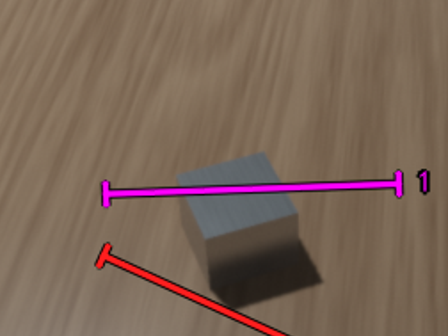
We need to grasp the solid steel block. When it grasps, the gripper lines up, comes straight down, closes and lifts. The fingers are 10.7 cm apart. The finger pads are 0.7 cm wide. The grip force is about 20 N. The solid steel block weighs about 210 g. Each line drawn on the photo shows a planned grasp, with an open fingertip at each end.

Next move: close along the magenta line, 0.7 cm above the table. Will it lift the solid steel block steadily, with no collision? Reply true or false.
false
